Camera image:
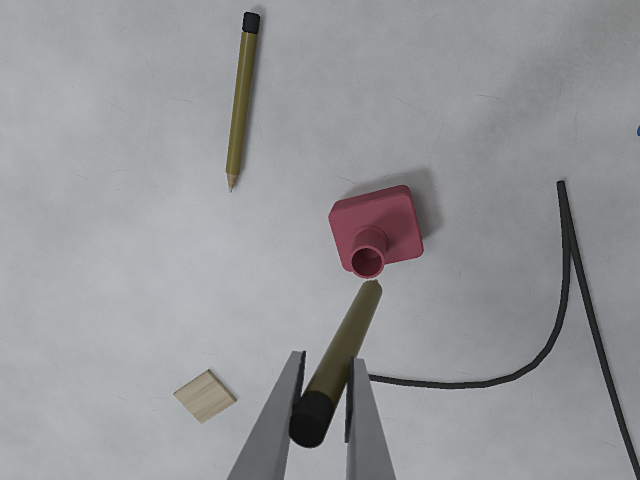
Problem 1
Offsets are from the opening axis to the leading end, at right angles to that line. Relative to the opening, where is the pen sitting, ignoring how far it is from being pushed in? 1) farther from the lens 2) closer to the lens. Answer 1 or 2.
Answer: 2
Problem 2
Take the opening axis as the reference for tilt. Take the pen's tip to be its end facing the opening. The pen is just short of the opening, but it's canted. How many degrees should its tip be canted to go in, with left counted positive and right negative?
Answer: +7°
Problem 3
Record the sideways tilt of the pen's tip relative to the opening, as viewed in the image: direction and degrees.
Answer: Right, 7°
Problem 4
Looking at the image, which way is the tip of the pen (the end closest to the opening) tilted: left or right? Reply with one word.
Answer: right
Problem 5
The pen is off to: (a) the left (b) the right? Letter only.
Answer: b
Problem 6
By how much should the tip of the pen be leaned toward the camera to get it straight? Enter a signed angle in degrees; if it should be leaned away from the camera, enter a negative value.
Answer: 3°
